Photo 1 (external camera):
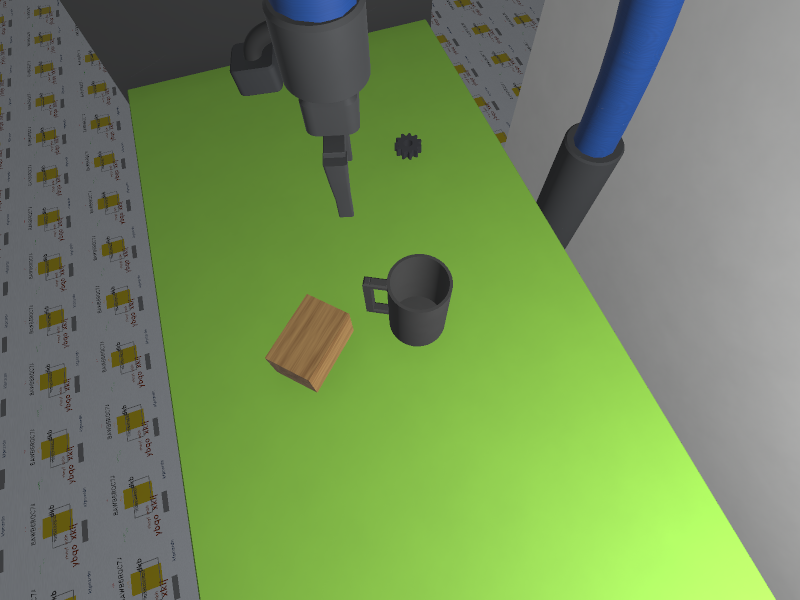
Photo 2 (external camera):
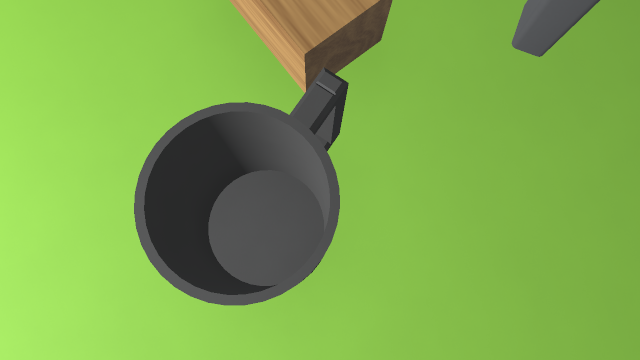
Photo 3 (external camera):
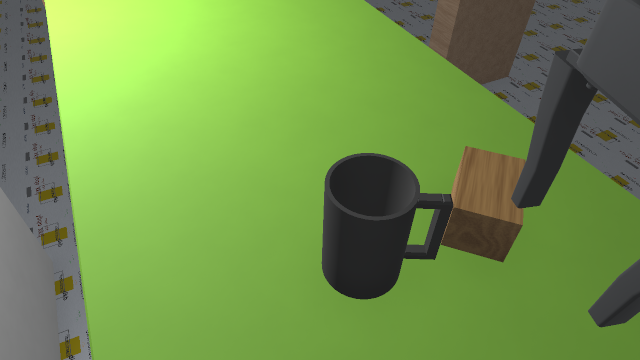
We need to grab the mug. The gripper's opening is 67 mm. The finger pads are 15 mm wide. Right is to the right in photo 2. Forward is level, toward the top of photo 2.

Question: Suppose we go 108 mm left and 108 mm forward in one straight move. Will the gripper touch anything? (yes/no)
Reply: no
